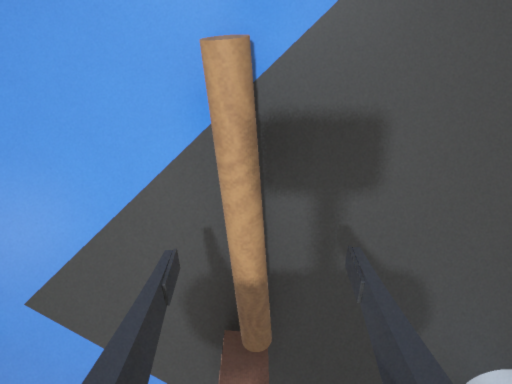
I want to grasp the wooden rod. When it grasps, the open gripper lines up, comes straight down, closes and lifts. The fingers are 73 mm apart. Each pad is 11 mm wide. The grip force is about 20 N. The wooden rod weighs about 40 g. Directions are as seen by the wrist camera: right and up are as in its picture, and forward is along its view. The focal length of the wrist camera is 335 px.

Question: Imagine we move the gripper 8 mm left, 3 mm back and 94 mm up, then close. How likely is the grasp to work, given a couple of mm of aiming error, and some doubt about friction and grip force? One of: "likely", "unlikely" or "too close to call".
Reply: likely
